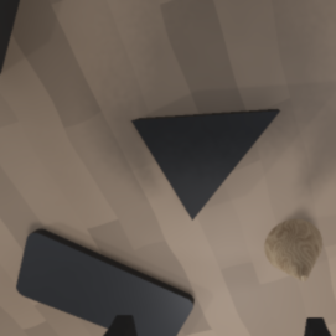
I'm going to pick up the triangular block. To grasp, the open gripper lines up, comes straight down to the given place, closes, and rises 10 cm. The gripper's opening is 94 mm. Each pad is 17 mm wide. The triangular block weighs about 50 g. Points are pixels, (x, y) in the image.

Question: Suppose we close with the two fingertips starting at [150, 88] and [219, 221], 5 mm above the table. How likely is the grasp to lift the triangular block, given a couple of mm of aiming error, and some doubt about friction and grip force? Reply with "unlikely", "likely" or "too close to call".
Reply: likely
